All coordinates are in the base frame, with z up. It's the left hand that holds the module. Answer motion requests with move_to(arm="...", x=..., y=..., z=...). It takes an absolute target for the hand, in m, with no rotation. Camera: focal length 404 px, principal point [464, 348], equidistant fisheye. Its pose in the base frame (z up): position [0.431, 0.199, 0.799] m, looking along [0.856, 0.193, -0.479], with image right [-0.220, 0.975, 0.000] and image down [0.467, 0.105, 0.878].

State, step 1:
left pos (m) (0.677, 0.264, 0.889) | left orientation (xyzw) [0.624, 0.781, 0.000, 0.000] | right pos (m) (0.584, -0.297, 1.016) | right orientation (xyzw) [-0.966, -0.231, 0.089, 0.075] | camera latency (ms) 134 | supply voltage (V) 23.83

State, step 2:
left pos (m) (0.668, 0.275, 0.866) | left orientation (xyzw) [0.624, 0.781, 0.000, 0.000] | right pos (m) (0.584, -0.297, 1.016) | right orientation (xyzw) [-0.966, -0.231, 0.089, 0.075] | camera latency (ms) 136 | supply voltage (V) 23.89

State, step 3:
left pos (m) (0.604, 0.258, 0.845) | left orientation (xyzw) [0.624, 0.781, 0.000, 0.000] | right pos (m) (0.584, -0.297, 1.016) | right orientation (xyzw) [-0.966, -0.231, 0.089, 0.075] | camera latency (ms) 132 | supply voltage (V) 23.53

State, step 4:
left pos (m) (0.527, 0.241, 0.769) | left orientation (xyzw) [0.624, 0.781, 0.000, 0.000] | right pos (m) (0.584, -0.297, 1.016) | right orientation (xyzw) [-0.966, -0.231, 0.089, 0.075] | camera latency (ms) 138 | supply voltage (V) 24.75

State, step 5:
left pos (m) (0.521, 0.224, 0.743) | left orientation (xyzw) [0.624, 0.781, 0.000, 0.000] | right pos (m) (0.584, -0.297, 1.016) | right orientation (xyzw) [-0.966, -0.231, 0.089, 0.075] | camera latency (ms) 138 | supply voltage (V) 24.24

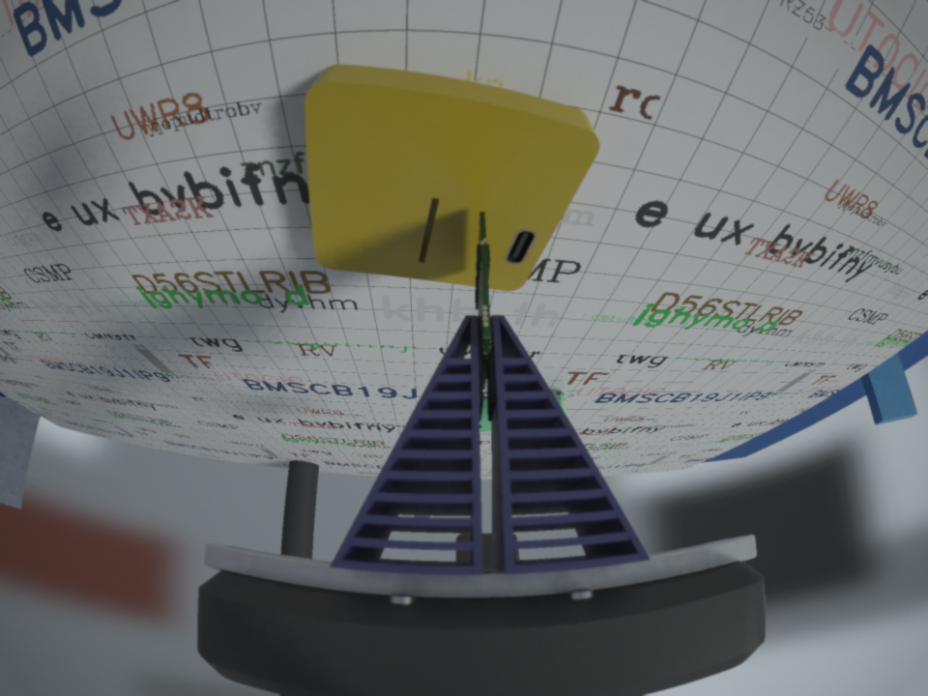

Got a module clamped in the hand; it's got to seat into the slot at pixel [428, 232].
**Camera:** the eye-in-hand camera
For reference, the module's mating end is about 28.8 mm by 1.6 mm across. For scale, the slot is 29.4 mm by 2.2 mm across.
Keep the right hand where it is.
move_to(arm="right", x=0.584, y=-0.297, z=1.016)
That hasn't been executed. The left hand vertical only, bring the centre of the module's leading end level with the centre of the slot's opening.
move_to(arm="left", x=0.521, y=0.224, z=0.739)
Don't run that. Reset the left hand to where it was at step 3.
move_to(arm="left", x=0.604, y=0.258, z=0.845)
